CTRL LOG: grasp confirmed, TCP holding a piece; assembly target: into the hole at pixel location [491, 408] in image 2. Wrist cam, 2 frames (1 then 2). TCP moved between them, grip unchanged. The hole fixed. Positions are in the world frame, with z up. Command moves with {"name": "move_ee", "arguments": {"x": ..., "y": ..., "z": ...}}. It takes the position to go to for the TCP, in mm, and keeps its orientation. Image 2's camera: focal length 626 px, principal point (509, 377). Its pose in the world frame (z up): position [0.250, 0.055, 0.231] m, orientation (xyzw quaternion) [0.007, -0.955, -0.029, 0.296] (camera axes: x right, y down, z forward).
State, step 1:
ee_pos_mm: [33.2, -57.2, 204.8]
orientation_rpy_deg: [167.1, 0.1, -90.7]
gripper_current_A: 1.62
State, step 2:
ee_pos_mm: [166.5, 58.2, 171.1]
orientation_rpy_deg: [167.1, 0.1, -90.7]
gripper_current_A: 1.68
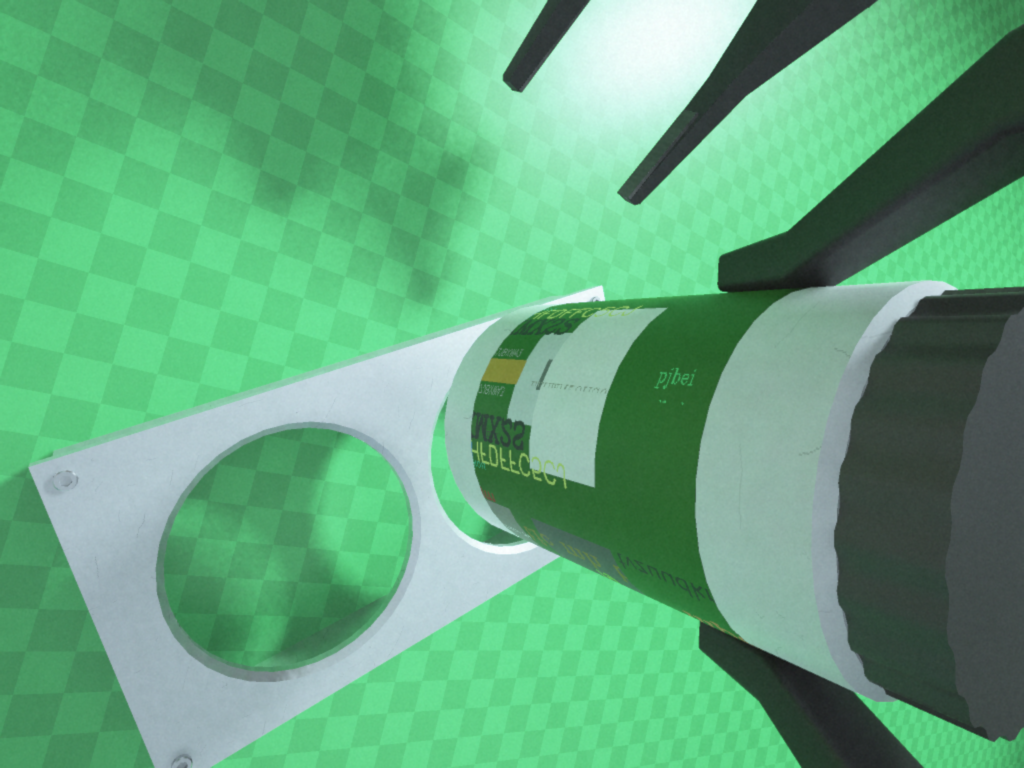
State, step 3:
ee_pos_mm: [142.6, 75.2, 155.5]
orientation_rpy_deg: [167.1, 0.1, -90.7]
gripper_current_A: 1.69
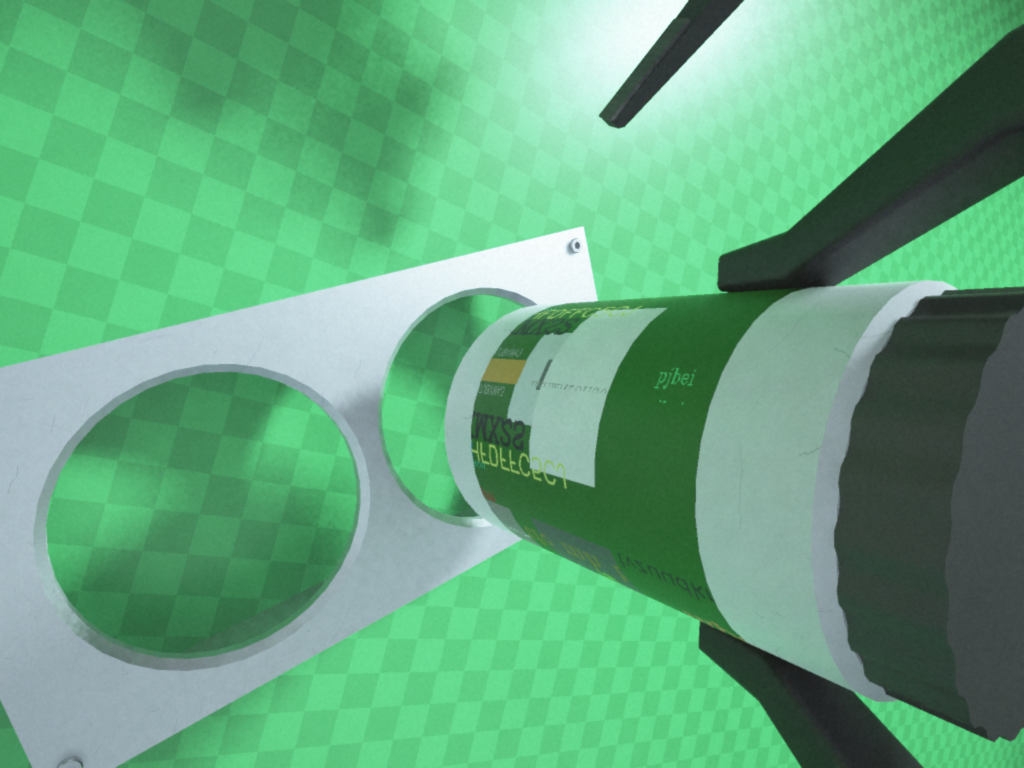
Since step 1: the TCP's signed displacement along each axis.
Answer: [109.4, 132.4, -49.3]
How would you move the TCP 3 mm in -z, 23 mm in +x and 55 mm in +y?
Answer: {"name": "move_ee", "arguments": {"x": 165.6, "y": 130.2, "z": 152.5}}
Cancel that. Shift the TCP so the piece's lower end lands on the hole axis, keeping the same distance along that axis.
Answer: {"name": "move_ee", "arguments": {"x": 143.2, "y": 74.5, "z": 155.5}}
